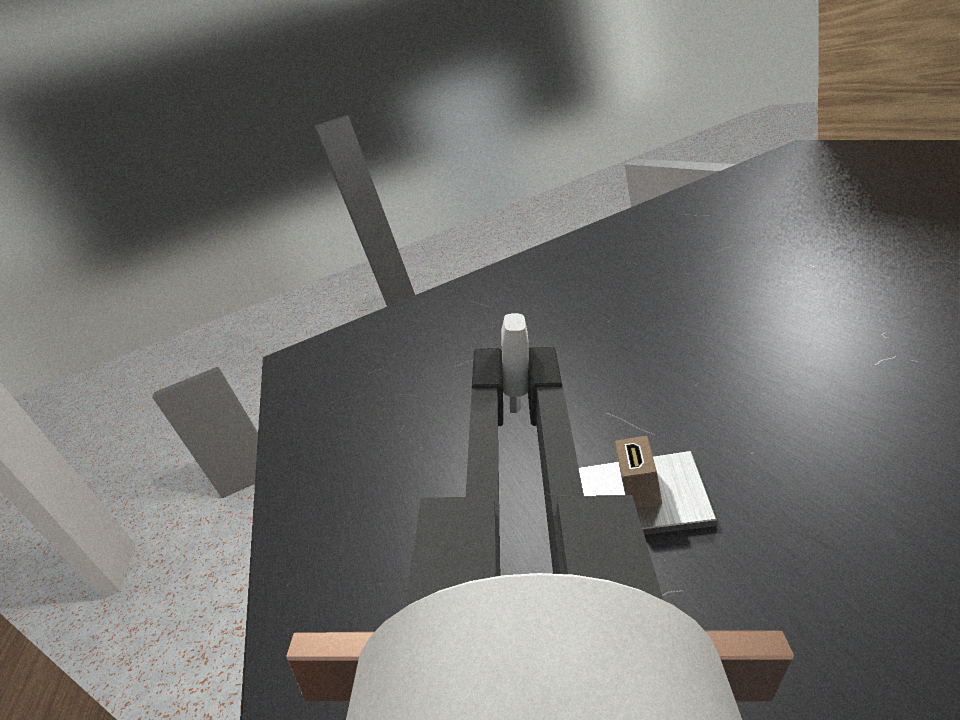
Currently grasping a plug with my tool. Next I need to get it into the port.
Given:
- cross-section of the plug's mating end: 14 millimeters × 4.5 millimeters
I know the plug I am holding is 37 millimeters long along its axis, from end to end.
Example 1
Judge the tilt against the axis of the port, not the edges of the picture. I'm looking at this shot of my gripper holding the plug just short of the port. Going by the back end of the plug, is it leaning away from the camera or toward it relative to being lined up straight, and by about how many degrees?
Toward the camera, 4°

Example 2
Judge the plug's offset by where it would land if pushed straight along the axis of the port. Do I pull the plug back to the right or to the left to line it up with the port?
right

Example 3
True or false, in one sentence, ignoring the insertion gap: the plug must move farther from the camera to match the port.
False, it must not move farther from the camera.

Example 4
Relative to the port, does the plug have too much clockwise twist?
No.

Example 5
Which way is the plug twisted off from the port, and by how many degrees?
Counterclockwise, 4°

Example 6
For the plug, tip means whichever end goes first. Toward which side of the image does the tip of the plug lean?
Left
